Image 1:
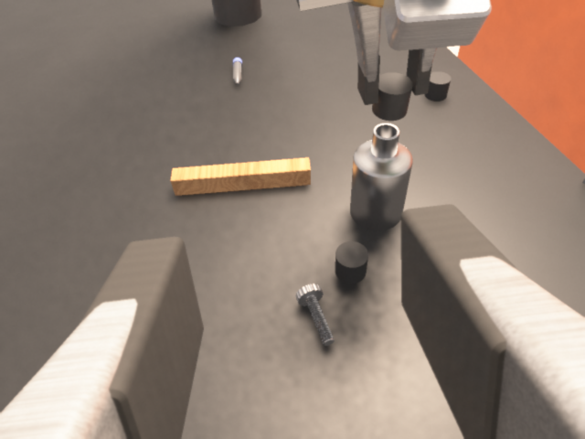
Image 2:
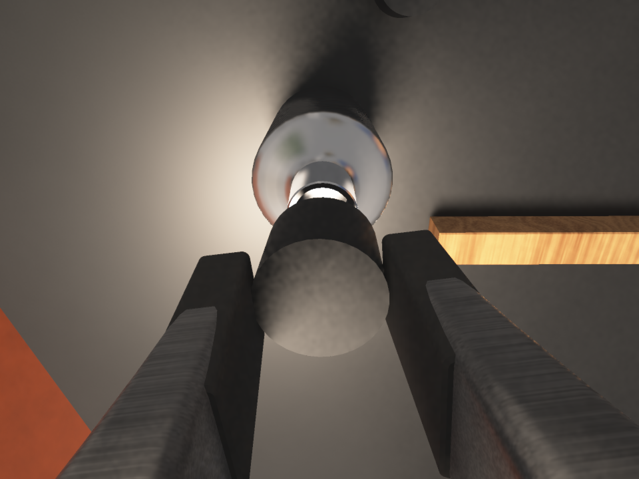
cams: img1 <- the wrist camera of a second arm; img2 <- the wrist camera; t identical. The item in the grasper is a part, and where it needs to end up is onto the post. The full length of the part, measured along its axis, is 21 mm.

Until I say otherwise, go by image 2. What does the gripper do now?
Swing the part's back end 3° away from the camera, pivoting on its leading end. Then slide it straight on.
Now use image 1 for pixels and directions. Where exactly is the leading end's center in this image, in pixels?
(389, 110)
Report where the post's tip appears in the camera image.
(386, 131)
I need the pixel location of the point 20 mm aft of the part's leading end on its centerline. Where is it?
(393, 84)
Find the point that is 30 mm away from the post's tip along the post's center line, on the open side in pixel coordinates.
(391, 94)
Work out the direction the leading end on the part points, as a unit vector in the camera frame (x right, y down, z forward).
[0.01, 0.63, 0.78]
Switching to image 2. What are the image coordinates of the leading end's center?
(322, 248)
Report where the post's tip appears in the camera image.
(322, 215)
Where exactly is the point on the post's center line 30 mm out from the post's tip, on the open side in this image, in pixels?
(323, 278)
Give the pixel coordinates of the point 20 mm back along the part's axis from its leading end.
(320, 298)
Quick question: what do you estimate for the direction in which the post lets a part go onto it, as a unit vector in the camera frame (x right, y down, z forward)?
[0.00, -0.45, 0.89]
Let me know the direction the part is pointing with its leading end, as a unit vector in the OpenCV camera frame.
[0.03, -0.41, 0.91]
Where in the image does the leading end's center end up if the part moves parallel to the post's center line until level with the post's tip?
(322, 215)
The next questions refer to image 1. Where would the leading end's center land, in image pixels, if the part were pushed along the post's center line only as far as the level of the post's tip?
(386, 131)
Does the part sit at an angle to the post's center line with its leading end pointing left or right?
left
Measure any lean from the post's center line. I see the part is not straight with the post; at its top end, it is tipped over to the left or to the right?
It is tipped to the right.
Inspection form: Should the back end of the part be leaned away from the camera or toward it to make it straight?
The back end should be leaned 2° away from the camera.
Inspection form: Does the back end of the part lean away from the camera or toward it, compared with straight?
The back end leans 2° toward the camera.
